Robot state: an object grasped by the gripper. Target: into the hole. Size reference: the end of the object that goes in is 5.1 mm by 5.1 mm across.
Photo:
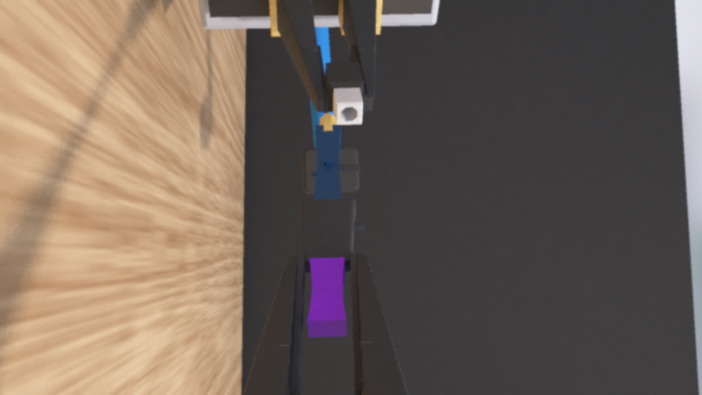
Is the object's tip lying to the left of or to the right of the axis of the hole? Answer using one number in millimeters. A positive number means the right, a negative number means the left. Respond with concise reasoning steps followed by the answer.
Leading end at (328, 116), hole at (349, 114)
Gap along the axis ≈ 0.3 mm
Pushed straight in, it lands at (328, 116)
Its miss has a component of 21.1 px to the left
Scale that way ≈ 3.14 px/mm
Offset = 21.1 / 3.14 = 6.7 mm
Final answer: -6.7

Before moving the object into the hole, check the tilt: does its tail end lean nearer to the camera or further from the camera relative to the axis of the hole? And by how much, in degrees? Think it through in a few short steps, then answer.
Leading end at (328, 116)
50 mm back along its center line: (327, 229)
If it were straight, that would be at (345, 229)
The difference has a component of 2.4 px nearer to the camera
At about 2.74 px/mm, that's 2.4 / 2.74 = 0.9 mm
Its tail end leans asin(0.9 / 50) = 1° that way, so its leading end points further from the camera
Final answer: Nearer, 1°

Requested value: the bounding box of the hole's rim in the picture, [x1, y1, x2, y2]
[340, 107, 357, 121]

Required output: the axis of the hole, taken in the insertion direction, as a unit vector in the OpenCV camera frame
[-0.12, -0.67, 0.73]

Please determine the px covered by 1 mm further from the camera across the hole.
2.6
